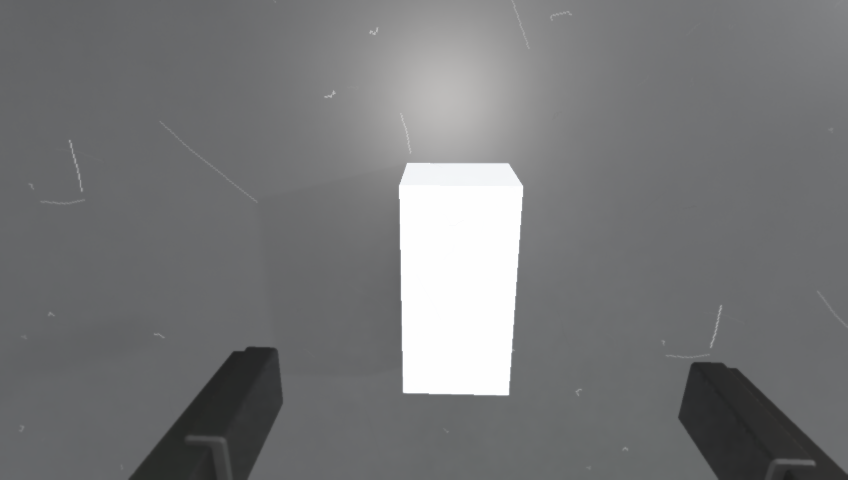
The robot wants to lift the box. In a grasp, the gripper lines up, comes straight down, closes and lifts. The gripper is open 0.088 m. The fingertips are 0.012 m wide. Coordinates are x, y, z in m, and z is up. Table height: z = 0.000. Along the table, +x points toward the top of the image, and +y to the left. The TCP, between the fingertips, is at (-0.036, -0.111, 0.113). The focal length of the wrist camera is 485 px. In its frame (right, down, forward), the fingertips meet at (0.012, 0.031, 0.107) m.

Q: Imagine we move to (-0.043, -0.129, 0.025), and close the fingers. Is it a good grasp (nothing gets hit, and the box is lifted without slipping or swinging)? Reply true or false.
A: true

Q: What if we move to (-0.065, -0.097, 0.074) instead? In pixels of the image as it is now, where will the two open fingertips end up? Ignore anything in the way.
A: (284, 375) and (561, 385)

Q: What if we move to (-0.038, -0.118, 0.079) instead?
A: (340, 310) and (649, 320)

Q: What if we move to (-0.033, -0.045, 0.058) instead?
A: (134, 261) and (399, 269)
